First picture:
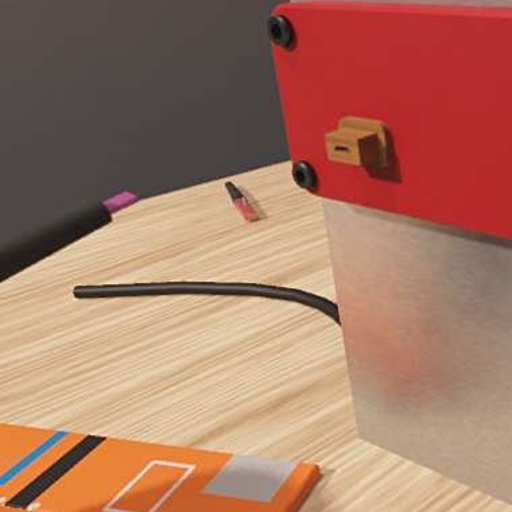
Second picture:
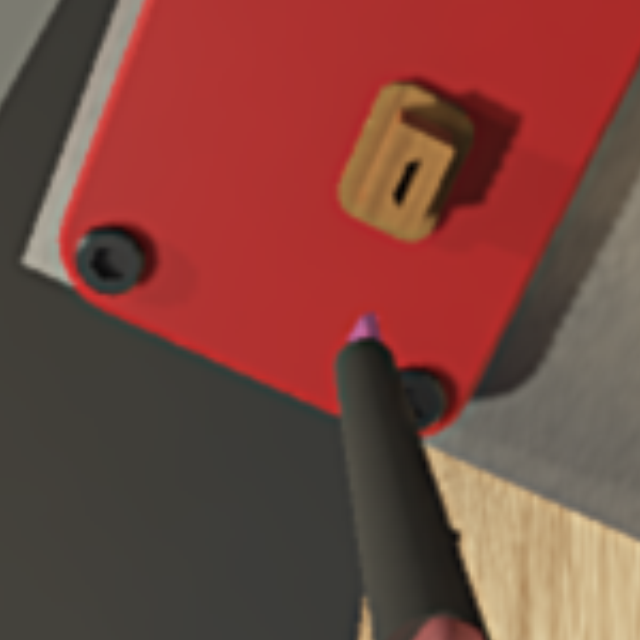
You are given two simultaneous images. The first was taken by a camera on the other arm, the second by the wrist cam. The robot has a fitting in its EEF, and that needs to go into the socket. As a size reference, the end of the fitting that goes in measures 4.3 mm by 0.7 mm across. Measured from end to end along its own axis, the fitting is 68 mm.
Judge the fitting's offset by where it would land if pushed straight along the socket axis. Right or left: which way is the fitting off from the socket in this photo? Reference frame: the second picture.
It's off to the left.

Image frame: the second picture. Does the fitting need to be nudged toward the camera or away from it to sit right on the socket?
Away from it

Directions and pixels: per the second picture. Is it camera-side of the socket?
Yes.

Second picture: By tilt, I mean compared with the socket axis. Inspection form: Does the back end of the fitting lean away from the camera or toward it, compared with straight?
The back end leans 8° away from the camera.

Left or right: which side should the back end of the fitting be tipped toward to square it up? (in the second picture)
Left

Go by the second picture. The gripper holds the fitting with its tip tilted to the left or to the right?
The tip is tilted to the left.

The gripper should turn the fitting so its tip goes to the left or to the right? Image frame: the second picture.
So the tip goes to the right.
